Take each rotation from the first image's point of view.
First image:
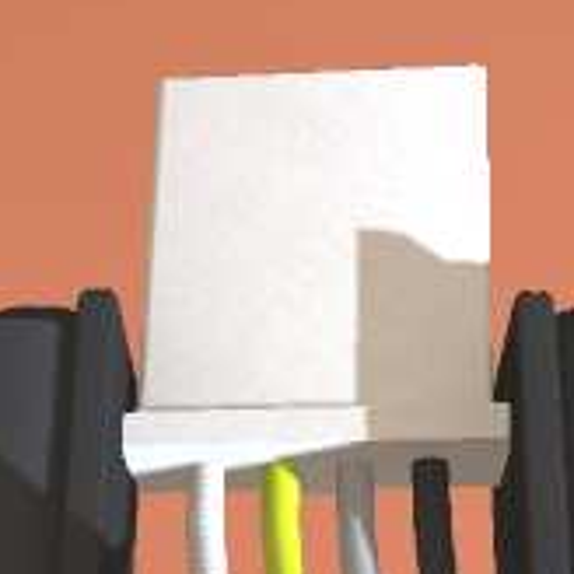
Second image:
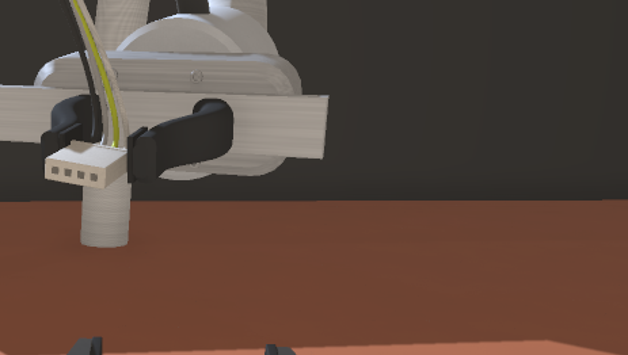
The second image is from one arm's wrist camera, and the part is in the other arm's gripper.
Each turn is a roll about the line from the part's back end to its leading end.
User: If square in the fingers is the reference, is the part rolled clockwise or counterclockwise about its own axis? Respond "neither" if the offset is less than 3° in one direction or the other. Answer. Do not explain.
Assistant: counterclockwise
